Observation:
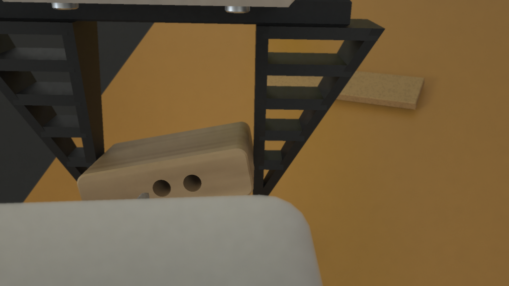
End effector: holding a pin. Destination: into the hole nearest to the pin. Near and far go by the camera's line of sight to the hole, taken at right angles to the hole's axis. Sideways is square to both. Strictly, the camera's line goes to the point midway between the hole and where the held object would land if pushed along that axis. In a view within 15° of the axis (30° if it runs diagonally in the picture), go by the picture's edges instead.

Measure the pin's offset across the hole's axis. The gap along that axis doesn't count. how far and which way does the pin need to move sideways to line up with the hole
2.2 mm right
